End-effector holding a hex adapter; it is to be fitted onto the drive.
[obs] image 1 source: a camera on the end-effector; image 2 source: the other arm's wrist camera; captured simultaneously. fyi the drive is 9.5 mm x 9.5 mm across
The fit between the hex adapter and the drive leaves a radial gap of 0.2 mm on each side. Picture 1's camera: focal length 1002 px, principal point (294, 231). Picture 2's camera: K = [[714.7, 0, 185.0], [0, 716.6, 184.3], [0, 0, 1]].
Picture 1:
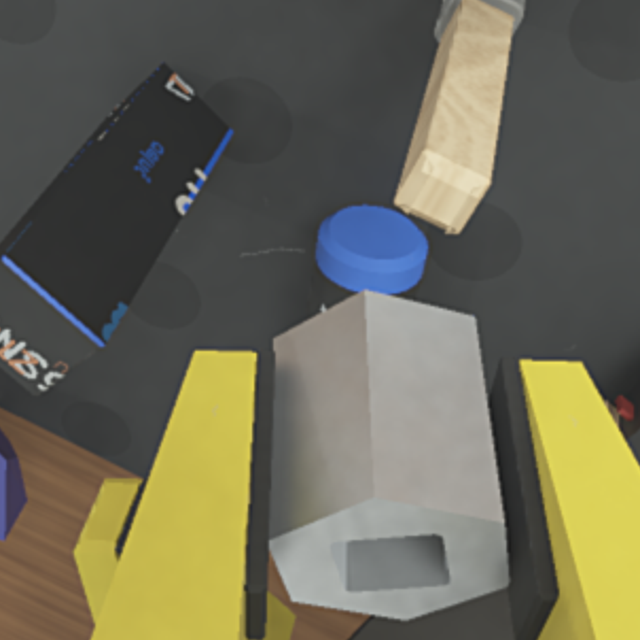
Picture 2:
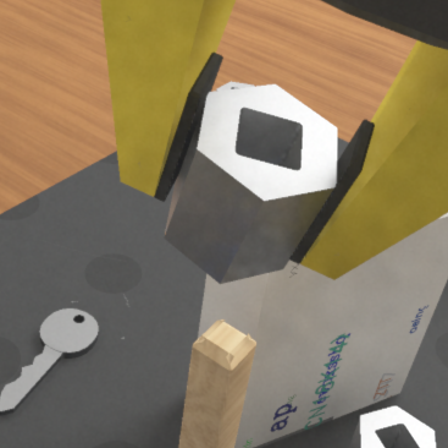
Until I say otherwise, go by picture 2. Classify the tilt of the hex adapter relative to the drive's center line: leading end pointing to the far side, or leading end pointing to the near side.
Far side

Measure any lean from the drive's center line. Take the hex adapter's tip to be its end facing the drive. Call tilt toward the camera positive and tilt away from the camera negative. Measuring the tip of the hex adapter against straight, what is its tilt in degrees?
-13°

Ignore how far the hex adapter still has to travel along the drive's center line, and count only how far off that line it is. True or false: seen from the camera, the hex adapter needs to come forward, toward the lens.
False

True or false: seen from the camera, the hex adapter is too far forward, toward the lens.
True

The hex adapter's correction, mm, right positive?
3.0 mm

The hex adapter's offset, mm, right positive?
-3.0 mm

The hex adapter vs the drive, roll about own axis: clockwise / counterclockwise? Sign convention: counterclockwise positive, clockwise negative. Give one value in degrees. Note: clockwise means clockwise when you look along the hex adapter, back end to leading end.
31

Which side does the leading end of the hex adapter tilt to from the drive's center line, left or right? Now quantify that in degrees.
11° left

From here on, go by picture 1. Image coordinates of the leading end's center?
(380, 360)

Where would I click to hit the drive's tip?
(439, 200)

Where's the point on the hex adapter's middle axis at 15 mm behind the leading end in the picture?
(387, 488)

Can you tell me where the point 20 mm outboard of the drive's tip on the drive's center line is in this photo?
(419, 294)

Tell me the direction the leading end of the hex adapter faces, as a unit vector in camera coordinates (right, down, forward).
[0.02, -0.71, 0.70]

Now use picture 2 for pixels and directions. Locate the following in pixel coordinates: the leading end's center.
(227, 226)

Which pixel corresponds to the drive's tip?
(226, 337)

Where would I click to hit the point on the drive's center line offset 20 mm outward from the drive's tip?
(239, 261)

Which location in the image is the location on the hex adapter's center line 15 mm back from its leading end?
(254, 171)

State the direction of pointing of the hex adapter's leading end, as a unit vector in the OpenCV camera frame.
[-0.23, 0.61, 0.76]

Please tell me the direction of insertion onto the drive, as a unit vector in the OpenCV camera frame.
[-0.09, 0.80, 0.59]

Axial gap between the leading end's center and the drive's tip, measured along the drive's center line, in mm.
29.2 mm

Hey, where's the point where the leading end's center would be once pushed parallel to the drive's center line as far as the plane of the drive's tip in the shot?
(209, 342)

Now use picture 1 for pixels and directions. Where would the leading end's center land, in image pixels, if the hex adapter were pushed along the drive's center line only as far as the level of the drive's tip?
(416, 214)

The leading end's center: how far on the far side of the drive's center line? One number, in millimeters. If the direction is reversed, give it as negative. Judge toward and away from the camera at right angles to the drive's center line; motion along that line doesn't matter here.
2.7

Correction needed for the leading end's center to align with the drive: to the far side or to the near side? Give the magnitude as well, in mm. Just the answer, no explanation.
2.7 mm to the near side
